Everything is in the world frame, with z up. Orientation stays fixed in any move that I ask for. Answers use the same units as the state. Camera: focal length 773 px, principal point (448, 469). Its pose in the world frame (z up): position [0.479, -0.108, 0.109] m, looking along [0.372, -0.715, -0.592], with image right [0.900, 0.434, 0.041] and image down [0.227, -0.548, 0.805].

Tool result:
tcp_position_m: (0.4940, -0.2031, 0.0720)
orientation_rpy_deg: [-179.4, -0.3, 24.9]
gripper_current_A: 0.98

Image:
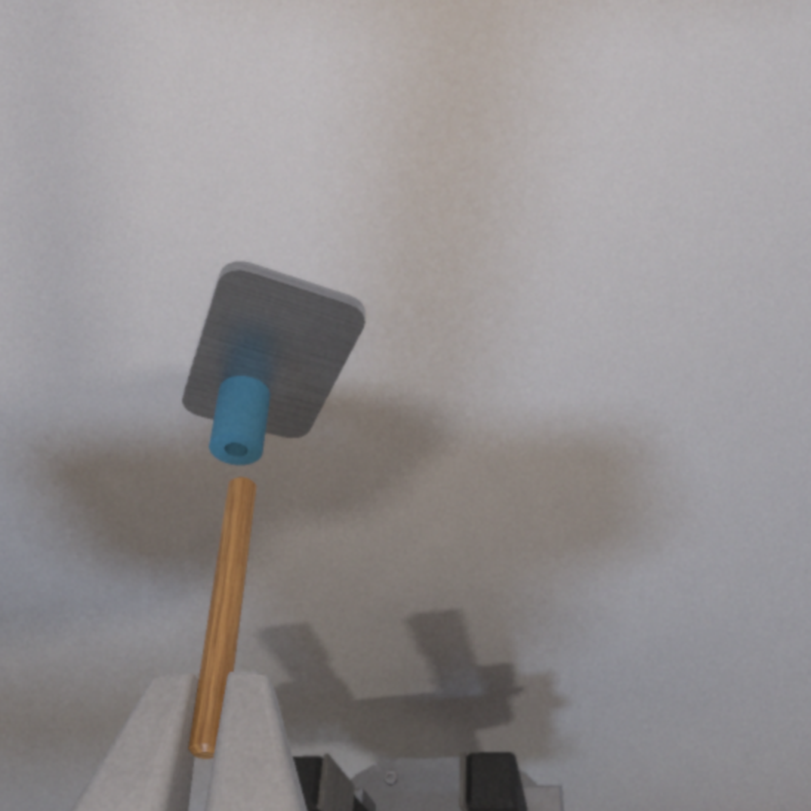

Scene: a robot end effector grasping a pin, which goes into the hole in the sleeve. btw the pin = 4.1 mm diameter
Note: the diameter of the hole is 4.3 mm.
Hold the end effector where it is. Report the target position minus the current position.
(0.0000, 0.0000, 0.0000)

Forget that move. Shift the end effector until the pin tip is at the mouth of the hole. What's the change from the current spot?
(0.0019, -0.0249, -0.0245)
